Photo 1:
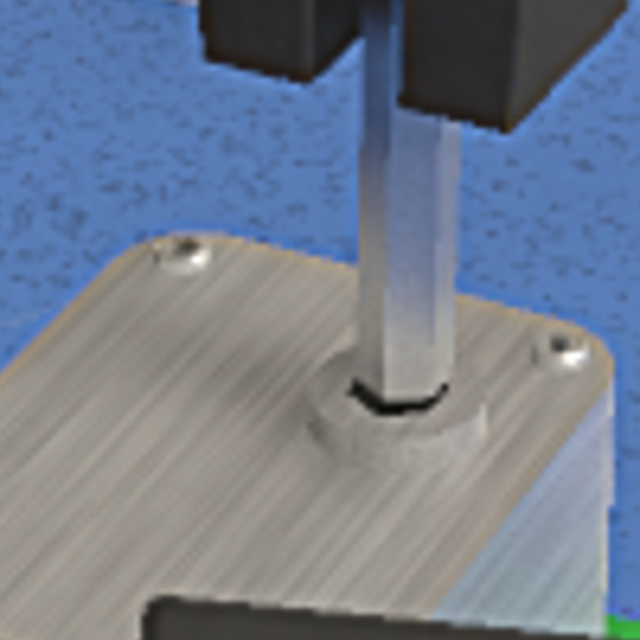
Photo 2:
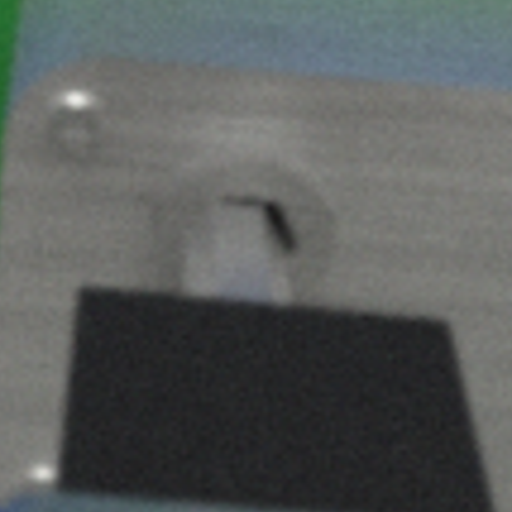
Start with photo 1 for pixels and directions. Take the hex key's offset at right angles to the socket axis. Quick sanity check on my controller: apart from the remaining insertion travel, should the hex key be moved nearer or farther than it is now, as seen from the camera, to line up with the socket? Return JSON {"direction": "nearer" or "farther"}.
{"direction": "nearer"}

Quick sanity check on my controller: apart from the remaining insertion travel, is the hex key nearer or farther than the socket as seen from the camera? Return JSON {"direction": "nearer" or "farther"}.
{"direction": "farther"}

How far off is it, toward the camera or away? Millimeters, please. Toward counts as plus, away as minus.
-1 mm
